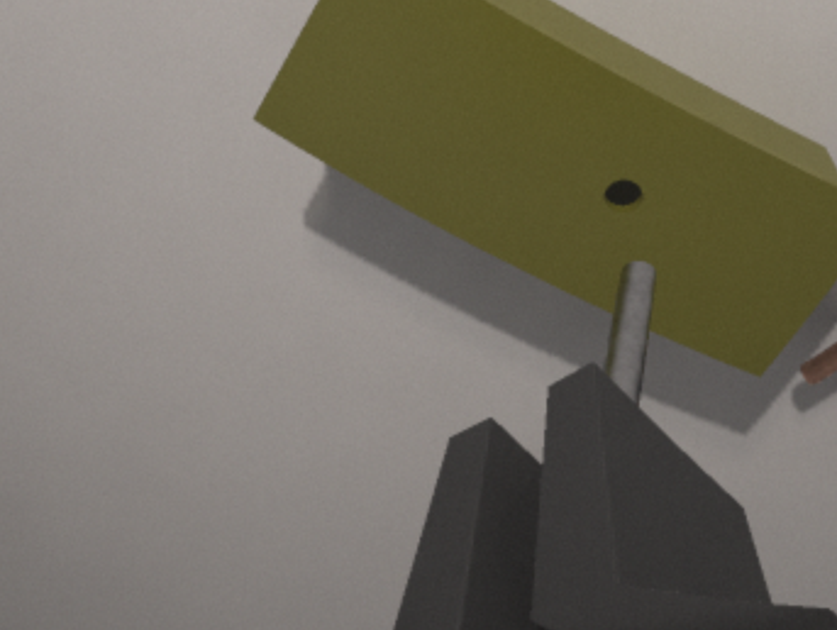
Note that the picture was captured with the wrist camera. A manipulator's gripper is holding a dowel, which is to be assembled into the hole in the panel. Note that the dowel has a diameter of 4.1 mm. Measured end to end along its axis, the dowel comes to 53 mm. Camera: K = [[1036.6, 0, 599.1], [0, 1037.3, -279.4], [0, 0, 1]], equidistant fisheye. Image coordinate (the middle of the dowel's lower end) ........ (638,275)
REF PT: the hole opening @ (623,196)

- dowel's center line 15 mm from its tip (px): (624,360)
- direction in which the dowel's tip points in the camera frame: [0.12, -0.11, 0.99]
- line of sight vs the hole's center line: 27 deg
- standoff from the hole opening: 27.7 mm
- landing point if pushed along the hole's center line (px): (629,172)
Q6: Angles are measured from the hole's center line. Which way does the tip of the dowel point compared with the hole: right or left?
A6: Right
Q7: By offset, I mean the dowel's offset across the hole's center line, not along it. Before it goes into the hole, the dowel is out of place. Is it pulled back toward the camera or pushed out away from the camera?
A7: Pulled back
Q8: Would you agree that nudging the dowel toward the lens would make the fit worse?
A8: Yes
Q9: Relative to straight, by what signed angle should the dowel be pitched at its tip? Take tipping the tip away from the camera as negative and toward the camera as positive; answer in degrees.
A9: -5°
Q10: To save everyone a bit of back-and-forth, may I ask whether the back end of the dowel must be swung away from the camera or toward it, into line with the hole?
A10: Toward
